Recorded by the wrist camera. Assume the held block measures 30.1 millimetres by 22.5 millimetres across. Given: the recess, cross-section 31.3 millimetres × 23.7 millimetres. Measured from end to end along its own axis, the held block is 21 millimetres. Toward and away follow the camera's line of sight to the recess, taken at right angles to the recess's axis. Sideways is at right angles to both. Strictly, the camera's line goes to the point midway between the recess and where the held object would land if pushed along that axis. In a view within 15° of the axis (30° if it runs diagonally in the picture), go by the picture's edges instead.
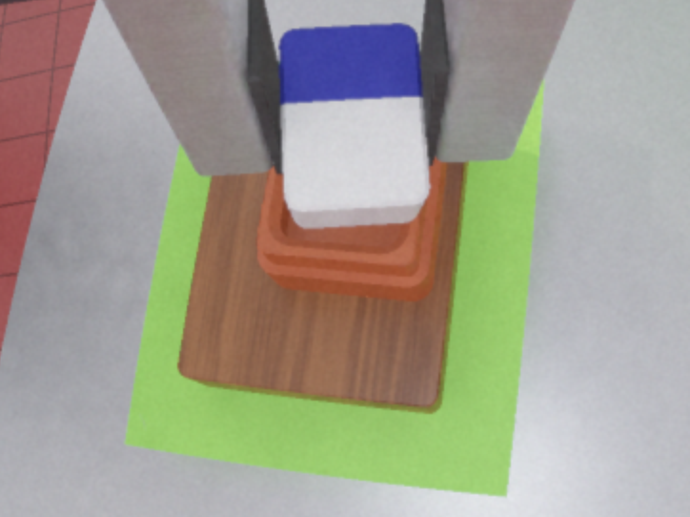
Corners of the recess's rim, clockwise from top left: (300, 89), (416, 95), (396, 245), (275, 234)
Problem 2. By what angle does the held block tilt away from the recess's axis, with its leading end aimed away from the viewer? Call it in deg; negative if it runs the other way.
13
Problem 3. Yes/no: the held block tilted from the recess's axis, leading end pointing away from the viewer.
Yes
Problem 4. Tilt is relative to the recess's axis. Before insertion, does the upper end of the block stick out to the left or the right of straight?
right
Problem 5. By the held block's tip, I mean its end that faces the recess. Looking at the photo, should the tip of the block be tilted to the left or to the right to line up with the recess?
To the right.
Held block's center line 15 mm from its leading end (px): (352, 122)
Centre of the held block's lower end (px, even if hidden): (351, 143)
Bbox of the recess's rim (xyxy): [275, 89, 416, 245]
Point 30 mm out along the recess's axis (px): (317, 95)
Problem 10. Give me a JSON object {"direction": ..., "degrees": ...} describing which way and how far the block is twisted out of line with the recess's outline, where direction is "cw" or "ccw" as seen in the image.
{"direction": "ccw", "degrees": 11}
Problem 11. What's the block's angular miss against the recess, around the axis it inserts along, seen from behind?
11 degrees counterclockwise
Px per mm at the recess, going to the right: 5.1
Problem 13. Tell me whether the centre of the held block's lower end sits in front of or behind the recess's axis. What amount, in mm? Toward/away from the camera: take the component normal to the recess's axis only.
2 mm in front
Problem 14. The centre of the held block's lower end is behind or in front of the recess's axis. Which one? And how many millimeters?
2 mm in front
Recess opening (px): (346, 163)
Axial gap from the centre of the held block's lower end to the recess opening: 12 mm
